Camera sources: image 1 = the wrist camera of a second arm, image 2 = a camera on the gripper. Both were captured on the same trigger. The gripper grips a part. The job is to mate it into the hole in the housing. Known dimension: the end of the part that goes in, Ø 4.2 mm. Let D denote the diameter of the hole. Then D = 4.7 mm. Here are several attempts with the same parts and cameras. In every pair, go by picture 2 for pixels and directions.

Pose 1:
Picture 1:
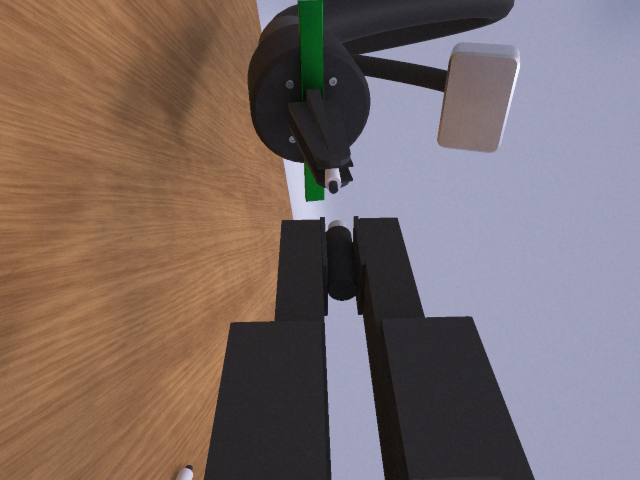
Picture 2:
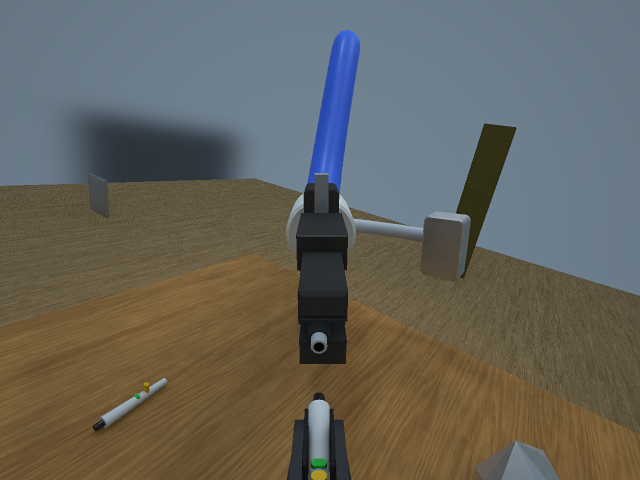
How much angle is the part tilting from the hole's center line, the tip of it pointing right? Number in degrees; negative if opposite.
0.0
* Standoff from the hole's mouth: 28.3 mm

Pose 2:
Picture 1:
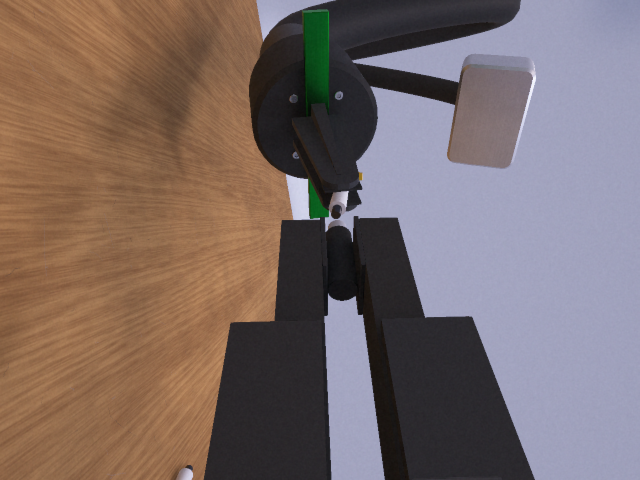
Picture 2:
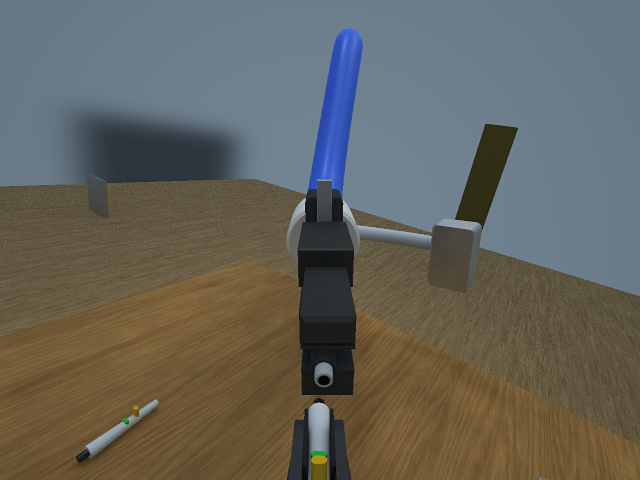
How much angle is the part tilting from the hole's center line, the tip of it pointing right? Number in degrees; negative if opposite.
-0.2
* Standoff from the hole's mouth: 11.2 mm

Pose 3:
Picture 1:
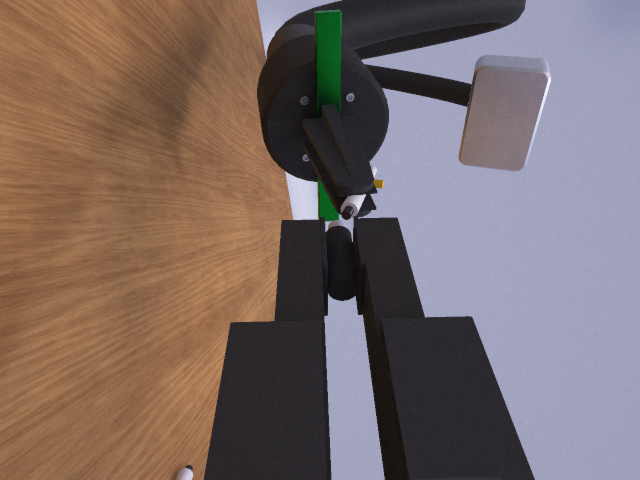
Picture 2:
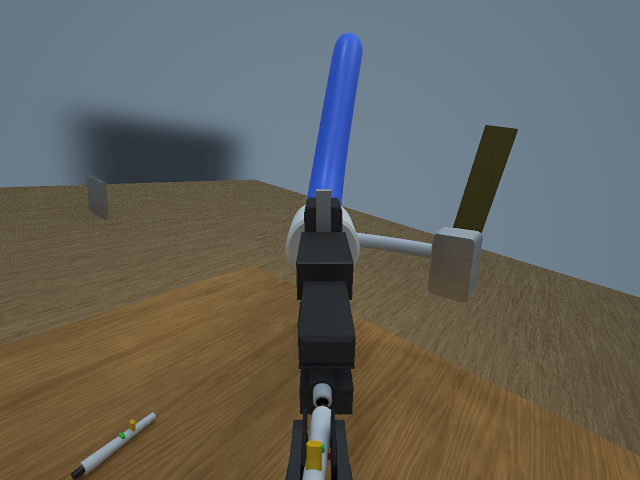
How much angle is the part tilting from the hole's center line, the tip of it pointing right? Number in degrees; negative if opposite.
4.8
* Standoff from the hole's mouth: 7.2 mm

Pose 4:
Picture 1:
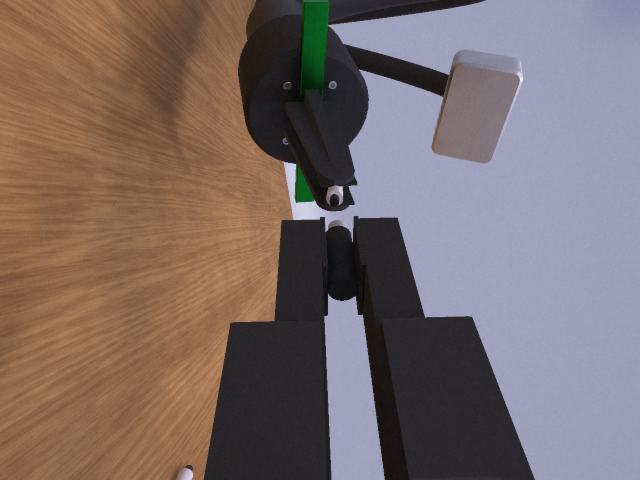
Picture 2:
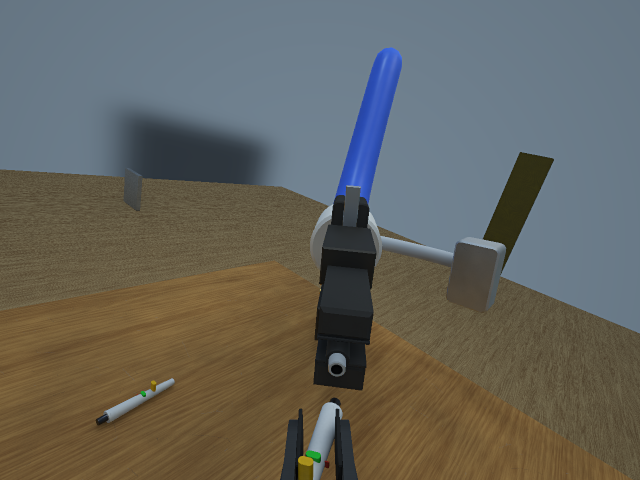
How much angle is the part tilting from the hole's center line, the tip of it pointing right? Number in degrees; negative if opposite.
11.2
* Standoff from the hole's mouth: 17.6 mm

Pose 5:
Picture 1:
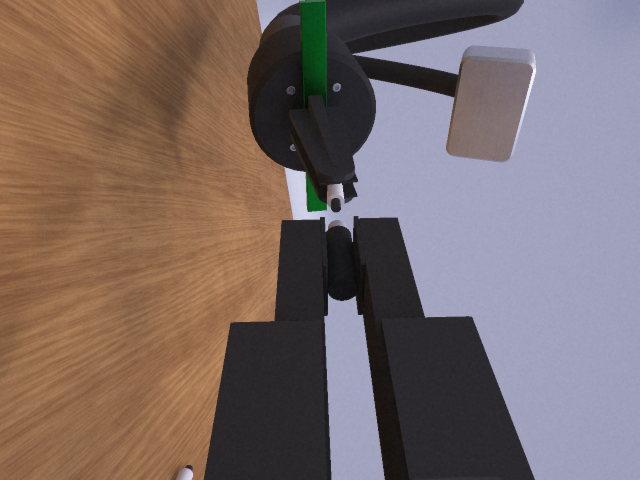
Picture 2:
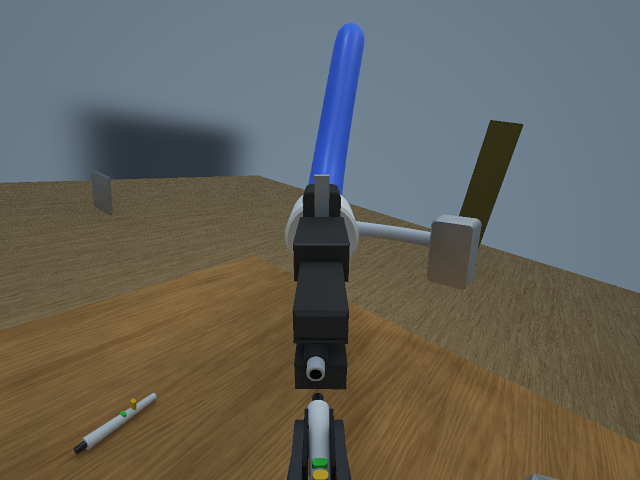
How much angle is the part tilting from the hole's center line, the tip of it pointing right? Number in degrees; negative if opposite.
-2.0
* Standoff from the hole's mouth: 11.5 mm

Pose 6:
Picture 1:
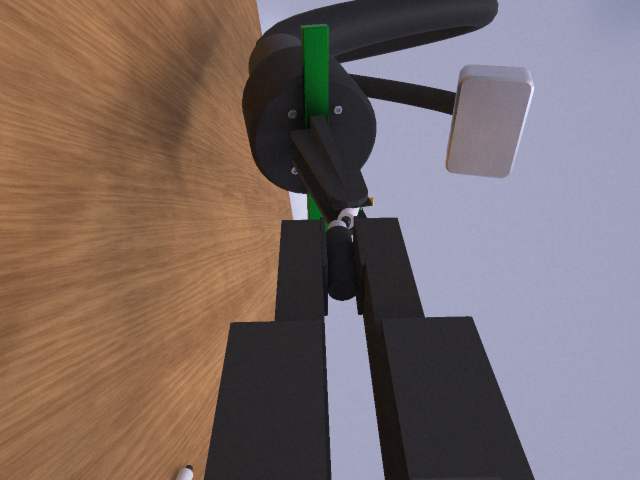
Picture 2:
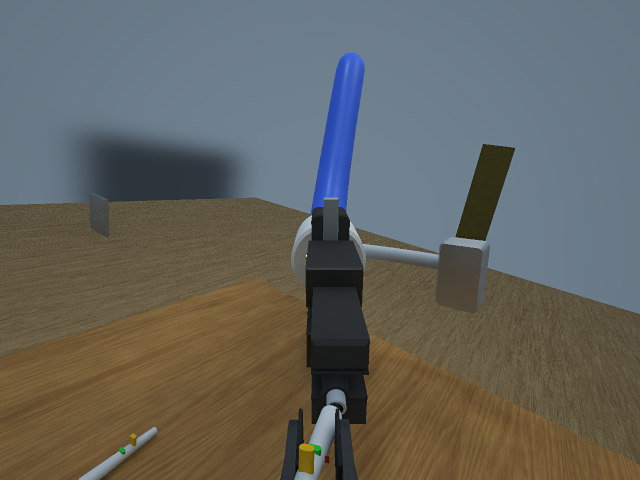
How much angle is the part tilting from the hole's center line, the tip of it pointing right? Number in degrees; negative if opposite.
14.4
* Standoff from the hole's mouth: 2.7 mm
